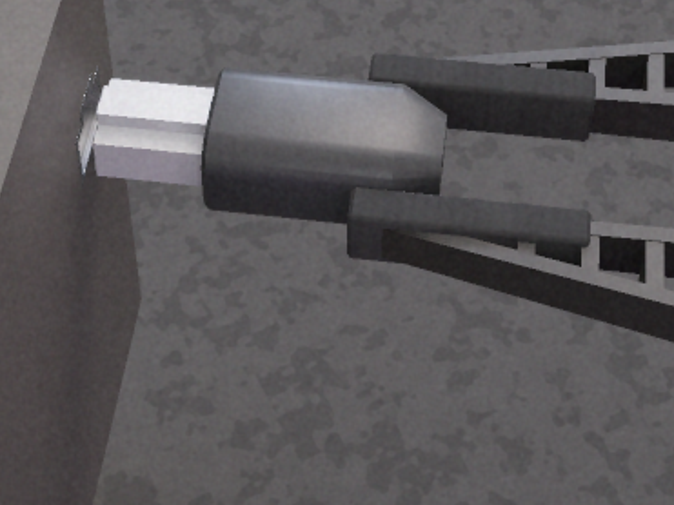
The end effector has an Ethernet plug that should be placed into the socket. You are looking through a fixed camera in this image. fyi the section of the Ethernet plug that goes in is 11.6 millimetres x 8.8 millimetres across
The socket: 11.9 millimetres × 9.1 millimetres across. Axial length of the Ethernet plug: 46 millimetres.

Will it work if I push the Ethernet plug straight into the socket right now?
Yes. It's lined up and straight, so push it straight in.
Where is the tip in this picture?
(102, 126)
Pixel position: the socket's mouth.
(90, 126)
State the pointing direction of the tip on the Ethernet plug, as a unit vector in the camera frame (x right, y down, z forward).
[-0.99, -0.10, 0.11]
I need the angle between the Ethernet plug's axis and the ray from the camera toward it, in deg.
78 degrees
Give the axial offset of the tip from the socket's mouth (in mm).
1.7 mm
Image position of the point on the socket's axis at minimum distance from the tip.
(102, 127)
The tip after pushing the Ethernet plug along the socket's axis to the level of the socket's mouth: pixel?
(90, 125)
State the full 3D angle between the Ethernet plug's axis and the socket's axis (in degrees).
0 degrees
